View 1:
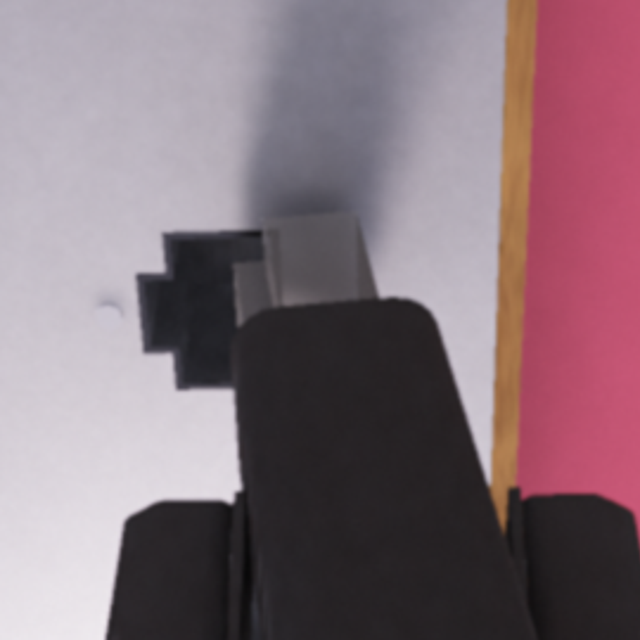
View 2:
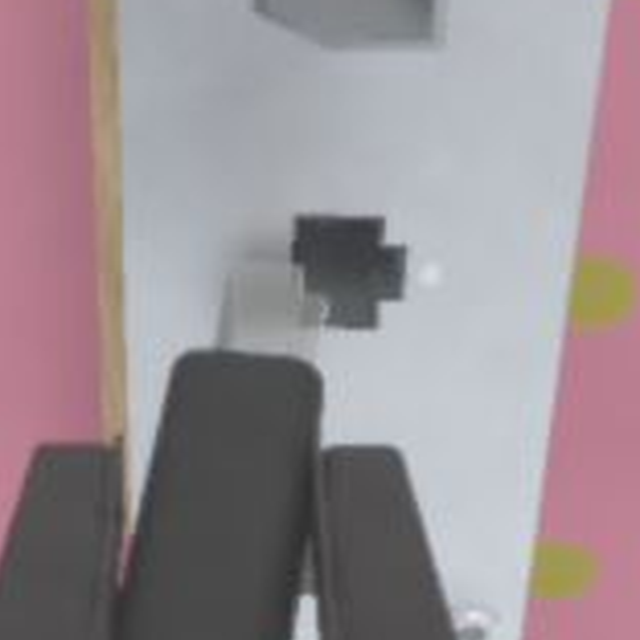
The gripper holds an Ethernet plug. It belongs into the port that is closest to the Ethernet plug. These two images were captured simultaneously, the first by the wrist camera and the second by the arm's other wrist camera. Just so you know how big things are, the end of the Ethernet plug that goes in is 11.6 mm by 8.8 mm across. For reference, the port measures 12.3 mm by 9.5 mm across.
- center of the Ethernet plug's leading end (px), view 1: [311, 286]
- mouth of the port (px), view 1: [225, 312]
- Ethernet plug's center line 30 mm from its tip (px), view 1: [365, 533]
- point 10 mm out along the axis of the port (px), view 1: [217, 385]
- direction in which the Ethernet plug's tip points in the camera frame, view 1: [-0.07, -0.62, 0.78]
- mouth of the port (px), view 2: [336, 273]
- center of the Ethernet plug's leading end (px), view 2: [266, 308]
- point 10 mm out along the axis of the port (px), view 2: [340, 341]
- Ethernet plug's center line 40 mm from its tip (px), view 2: [208, 617]
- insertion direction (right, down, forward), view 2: [0.02, -0.66, 0.75]
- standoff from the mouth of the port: 1.7 mm
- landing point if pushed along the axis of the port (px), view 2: [266, 297]
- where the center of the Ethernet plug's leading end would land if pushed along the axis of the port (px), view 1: [311, 274]

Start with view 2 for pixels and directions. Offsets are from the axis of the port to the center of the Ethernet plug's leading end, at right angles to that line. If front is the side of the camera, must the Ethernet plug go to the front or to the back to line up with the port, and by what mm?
To the front, 2.6 mm.

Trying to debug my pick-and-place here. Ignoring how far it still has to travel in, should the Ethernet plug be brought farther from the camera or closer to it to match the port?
Closer

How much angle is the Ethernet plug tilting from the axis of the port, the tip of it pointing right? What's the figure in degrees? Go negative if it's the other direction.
7

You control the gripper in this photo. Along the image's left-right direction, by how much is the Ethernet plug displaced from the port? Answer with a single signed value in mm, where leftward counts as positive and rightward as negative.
+6.6 mm

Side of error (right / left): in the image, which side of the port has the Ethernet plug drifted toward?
Left

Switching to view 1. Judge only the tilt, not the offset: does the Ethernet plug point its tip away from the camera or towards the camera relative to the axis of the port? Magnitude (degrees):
away, 1 degree

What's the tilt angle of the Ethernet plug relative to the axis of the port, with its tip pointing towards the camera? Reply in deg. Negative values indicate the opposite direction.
-1
